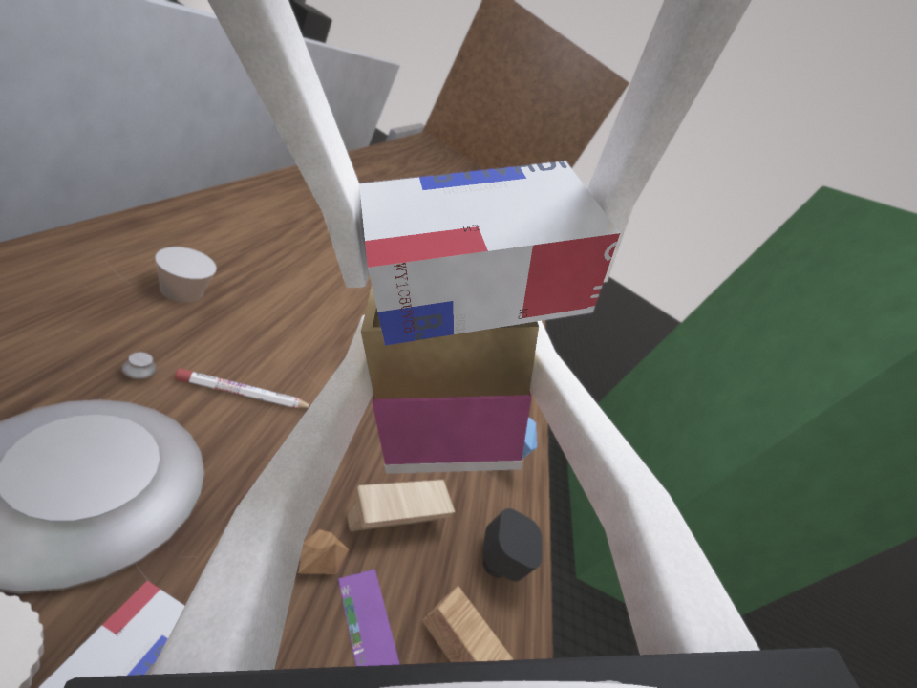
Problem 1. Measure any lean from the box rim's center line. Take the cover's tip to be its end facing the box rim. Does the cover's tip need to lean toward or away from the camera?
It needs to lean toward the camera.
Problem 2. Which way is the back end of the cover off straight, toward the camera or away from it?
Toward the camera, by 10.1°.
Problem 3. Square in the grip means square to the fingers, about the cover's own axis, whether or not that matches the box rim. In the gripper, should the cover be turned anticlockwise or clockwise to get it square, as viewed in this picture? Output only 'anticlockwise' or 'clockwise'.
clockwise
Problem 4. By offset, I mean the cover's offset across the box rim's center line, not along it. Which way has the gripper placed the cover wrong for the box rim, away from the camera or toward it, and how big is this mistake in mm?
Toward the camera, 2.0 mm.
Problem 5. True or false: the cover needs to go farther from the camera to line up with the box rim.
True
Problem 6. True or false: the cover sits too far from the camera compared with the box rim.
False
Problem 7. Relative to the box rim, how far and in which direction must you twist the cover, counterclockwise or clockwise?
Twist it 9.8° clockwise.
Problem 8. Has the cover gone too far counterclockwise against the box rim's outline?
Yes
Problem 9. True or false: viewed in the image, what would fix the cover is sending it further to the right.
False
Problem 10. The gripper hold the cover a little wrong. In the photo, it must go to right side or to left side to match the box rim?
Left side
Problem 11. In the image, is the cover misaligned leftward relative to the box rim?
No
